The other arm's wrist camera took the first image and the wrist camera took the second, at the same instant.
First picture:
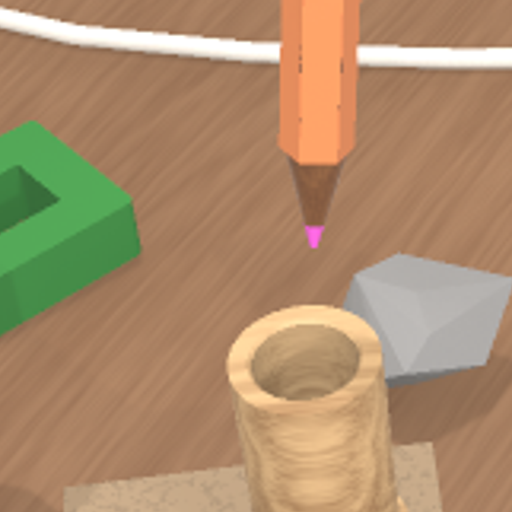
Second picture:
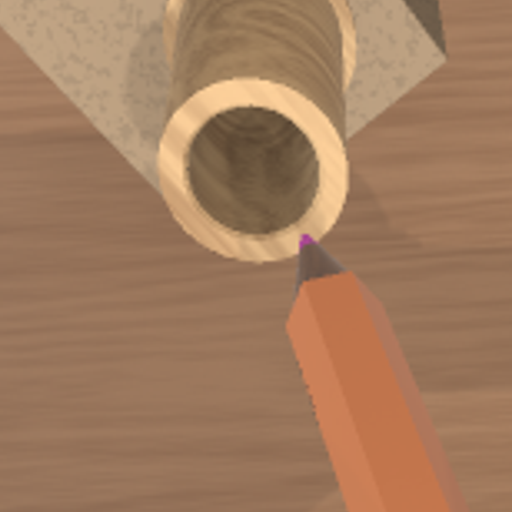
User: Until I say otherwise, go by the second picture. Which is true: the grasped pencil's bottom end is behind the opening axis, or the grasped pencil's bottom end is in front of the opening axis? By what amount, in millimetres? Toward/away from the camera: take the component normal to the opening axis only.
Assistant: 1.2 mm in front

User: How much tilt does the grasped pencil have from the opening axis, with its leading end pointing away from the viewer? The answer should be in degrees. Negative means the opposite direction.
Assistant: -0.1

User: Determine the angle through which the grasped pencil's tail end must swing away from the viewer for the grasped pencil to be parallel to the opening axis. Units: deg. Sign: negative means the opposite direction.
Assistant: -0.1

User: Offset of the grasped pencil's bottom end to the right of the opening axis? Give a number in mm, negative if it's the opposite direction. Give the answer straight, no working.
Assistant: +6.3
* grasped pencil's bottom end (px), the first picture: (313, 245)
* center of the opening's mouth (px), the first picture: (304, 358)
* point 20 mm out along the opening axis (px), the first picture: (291, 261)
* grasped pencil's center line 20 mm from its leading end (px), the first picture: (317, 129)
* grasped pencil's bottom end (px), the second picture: (304, 237)
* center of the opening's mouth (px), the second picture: (253, 174)
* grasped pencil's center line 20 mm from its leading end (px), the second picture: (339, 329)
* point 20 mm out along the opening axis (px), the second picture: (249, 253)
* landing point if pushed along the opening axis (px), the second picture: (305, 168)
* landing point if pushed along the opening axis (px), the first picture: (324, 331)
